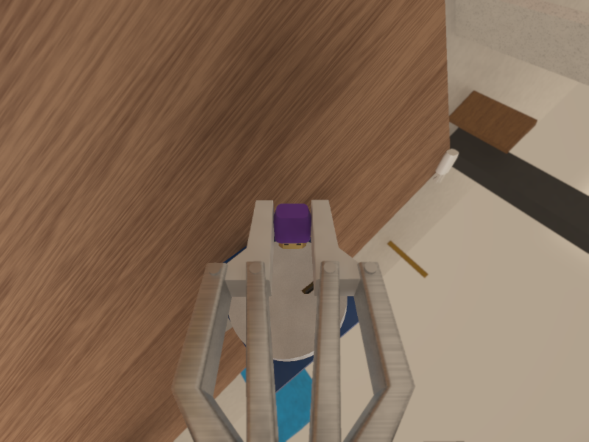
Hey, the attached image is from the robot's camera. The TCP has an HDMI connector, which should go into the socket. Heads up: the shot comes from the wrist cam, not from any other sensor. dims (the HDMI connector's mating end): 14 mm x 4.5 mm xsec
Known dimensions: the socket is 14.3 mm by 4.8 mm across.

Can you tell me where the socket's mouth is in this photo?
(312, 286)
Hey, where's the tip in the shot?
(292, 245)
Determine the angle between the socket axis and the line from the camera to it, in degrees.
20
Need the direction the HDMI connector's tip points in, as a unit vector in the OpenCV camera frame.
[0.00, 0.61, 0.79]
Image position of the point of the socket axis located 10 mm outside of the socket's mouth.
(310, 281)
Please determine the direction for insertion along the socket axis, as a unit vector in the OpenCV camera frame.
[0.16, 0.52, 0.84]
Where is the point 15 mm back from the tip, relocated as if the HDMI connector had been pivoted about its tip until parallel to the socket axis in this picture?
(287, 230)
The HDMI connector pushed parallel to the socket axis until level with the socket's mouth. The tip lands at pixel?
(306, 284)
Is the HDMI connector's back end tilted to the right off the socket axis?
Yes
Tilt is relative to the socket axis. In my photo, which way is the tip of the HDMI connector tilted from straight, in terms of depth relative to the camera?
Toward the camera
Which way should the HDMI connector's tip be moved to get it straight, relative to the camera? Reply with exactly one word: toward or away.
away
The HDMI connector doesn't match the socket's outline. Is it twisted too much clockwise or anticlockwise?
clockwise
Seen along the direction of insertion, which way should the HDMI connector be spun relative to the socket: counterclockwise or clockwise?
It should be spun counterclockwise.
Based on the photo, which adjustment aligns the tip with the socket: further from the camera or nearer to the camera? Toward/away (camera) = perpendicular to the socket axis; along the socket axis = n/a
Nearer
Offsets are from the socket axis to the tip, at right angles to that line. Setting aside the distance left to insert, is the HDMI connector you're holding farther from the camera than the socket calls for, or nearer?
Farther
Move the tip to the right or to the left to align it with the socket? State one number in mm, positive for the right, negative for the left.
3
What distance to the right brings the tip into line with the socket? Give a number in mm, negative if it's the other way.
3
